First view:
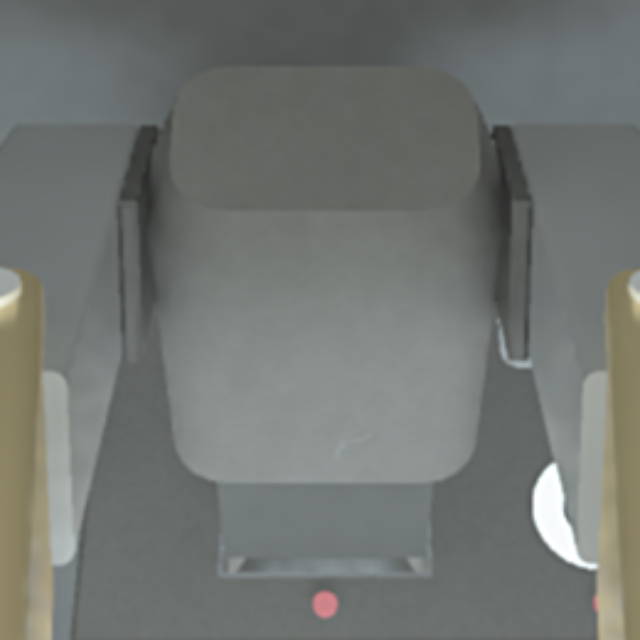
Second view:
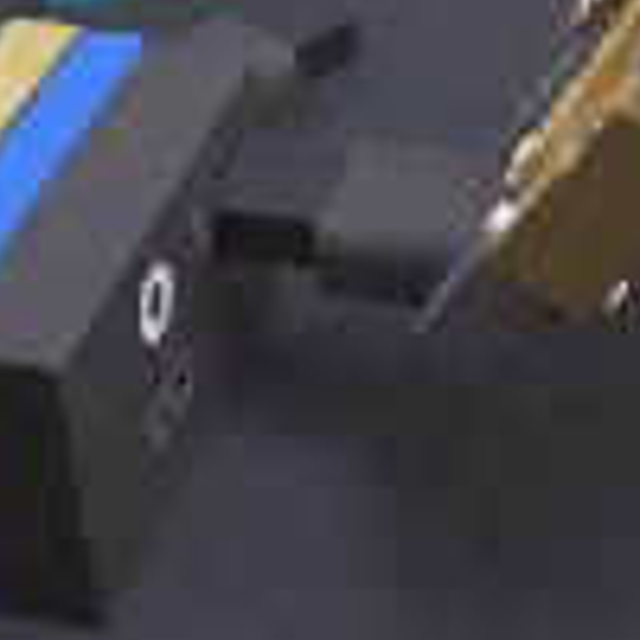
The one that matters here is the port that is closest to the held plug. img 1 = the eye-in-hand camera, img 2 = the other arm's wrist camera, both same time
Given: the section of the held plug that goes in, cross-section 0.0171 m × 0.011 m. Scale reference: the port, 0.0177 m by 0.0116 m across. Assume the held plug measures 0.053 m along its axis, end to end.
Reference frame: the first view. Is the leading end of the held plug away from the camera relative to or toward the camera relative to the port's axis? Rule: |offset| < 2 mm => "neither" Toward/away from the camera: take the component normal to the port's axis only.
neither
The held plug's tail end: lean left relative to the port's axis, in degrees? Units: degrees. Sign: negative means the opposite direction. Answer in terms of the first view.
-0.3
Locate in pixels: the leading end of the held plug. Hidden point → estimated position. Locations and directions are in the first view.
[325, 498]
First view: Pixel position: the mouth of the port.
[325, 509]
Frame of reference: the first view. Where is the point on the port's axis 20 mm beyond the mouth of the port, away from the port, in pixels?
[323, 398]
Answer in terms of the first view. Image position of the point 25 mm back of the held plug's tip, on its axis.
[325, 352]
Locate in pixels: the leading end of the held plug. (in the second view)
[230, 202]
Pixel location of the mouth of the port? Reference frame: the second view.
[216, 201]
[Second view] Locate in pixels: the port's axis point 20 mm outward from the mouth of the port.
[345, 216]
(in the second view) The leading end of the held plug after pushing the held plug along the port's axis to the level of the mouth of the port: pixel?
[216, 200]
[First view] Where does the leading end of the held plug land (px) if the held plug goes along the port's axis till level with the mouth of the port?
[325, 510]
